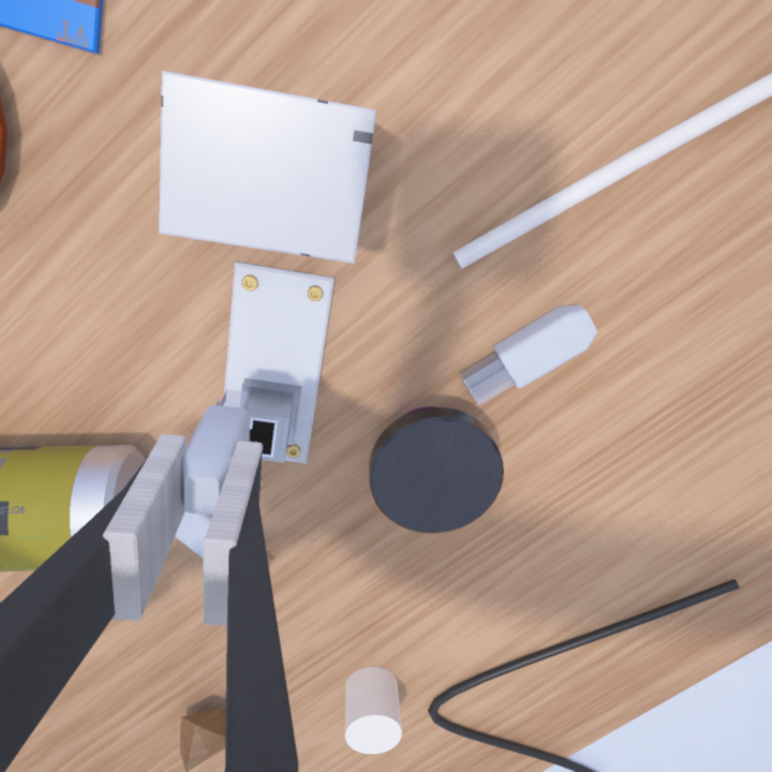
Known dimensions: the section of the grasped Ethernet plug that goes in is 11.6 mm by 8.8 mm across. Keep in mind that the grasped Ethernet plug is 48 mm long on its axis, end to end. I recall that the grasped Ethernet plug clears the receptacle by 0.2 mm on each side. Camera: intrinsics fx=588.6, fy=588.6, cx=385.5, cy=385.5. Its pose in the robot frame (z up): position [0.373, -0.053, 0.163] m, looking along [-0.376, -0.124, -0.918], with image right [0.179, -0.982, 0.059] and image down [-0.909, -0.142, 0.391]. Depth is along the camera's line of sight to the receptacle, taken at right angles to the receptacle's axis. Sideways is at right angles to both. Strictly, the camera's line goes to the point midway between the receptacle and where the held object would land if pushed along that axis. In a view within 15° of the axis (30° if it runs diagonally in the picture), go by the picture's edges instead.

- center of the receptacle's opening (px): (262, 437)
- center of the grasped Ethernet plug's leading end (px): (237, 407)
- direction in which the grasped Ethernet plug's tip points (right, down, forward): [-0.06, -0.39, 0.92]
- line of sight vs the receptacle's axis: 29°
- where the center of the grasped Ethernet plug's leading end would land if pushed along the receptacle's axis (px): (240, 399)

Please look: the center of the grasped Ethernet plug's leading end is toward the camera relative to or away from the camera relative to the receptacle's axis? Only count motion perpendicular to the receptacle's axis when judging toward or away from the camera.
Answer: toward

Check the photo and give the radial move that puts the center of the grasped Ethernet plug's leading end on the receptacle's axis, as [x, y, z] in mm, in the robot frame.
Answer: [-12.6, -7.9, 0.0]

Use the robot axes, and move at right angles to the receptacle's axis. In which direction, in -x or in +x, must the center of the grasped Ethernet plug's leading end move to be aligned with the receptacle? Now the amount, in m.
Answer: -x, 0.0126 m

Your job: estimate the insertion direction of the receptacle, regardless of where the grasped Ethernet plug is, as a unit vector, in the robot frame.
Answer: [0.00, 0.00, -1.00]

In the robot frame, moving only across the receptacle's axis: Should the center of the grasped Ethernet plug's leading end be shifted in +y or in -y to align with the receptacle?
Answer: -y
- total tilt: 0°
